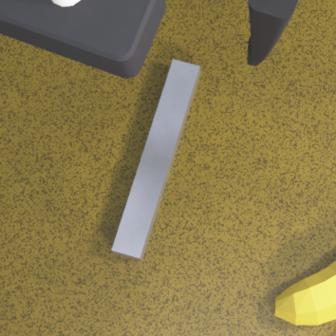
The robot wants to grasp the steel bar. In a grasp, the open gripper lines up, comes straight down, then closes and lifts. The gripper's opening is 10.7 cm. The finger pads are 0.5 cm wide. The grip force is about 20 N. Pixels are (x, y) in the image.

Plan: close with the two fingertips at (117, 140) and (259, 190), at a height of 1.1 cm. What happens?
It's held firmly, and lifts cleanly.
